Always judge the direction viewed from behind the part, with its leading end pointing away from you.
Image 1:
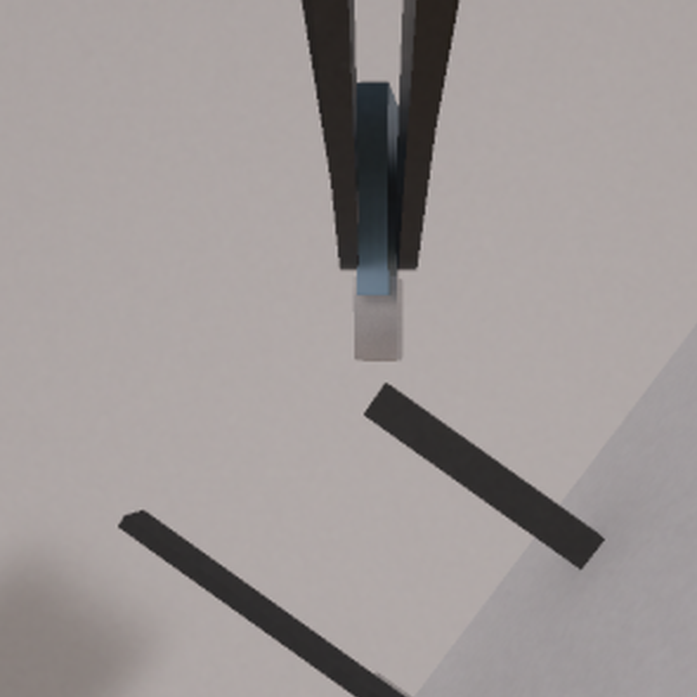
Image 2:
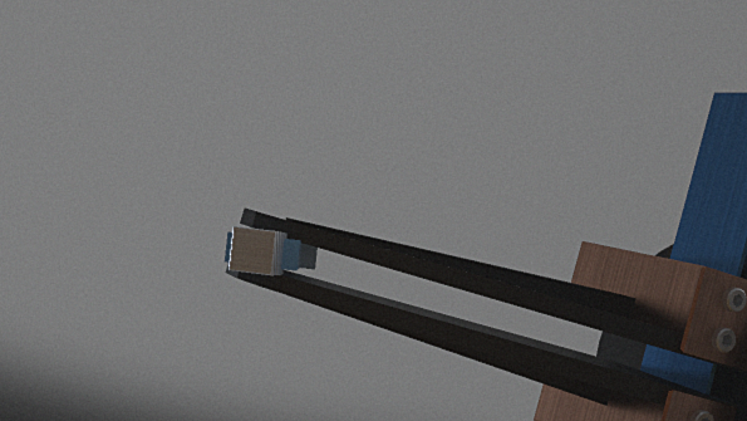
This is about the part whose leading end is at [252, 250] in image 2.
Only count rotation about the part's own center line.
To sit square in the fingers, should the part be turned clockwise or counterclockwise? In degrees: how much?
Counterclockwise, 10.0 degrees
